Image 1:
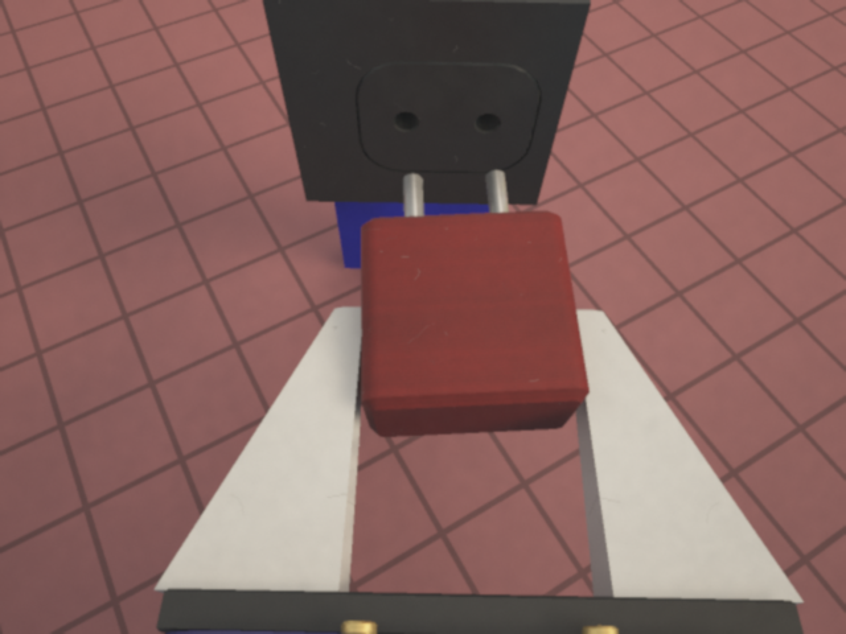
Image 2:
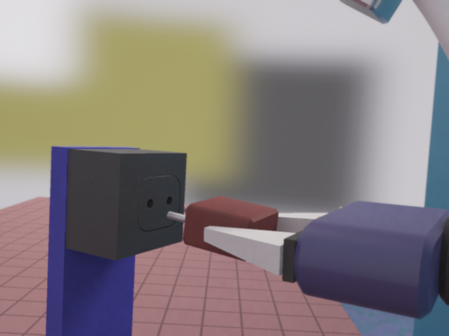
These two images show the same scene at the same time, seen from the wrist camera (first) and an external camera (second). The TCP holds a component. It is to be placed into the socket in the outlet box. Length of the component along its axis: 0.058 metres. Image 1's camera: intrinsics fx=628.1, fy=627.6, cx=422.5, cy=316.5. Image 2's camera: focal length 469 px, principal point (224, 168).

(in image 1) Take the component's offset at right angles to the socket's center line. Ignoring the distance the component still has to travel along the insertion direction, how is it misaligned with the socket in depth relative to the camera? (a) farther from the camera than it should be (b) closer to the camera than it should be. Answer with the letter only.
a

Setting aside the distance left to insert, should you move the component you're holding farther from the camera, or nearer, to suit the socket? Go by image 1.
Nearer

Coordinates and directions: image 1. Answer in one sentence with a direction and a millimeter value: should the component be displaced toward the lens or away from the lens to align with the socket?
It should be displaced 4.8 mm toward the lens.

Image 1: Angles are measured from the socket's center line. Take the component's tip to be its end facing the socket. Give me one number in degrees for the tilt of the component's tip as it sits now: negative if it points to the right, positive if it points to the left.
+3°

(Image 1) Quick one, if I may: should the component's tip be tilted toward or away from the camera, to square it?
Away

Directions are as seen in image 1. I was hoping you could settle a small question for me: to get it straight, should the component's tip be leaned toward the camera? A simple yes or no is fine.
No

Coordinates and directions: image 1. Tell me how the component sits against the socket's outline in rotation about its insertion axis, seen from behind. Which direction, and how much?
Counterclockwise, 2 degrees

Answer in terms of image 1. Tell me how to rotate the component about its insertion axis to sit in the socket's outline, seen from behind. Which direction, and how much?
Clockwise, 2 degrees

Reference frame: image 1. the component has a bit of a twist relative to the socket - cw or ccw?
ccw

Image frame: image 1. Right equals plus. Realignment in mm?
-1.3 mm

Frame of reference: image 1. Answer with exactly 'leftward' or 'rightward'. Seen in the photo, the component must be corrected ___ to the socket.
leftward
